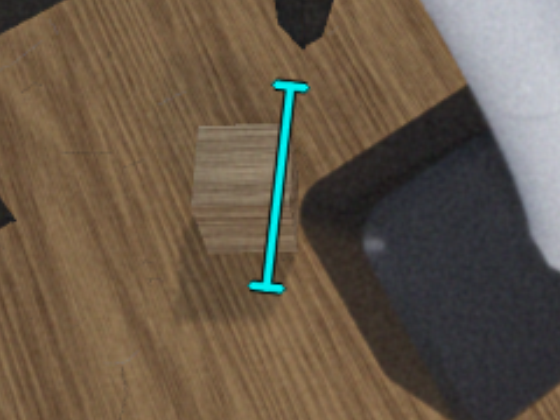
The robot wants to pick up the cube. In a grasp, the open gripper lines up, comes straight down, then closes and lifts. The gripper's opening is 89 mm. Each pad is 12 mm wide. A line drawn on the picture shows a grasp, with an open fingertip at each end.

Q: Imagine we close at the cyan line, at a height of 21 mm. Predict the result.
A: It's held firmly, and lifts cleanly.
